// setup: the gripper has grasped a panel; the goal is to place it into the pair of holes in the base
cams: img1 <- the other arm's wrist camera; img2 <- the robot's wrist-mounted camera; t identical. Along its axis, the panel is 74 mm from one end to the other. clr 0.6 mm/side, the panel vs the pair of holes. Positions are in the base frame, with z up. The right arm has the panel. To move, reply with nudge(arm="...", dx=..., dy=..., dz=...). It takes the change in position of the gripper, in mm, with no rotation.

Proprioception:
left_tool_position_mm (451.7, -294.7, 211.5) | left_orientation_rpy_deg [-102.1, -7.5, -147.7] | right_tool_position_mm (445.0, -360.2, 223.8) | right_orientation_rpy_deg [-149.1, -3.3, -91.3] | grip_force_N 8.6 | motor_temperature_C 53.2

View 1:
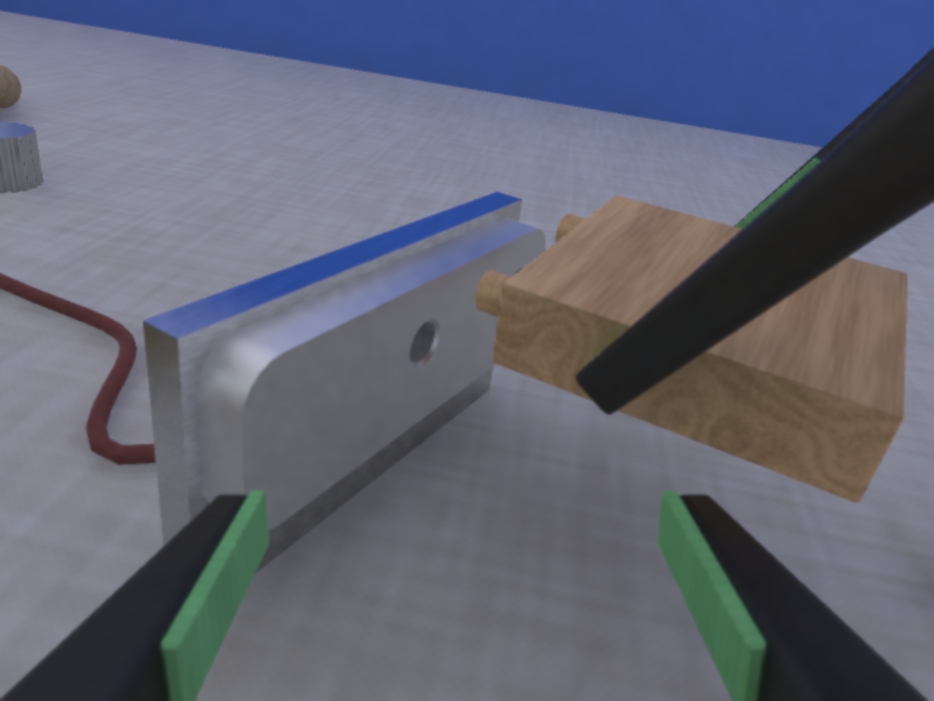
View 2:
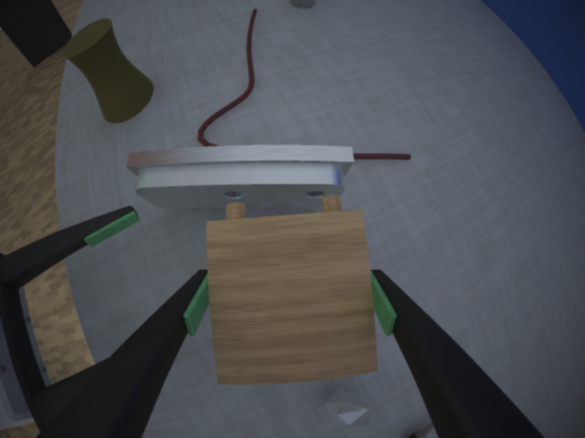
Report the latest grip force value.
8.6 N
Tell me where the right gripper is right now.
(445.0, -360.2, 223.8)
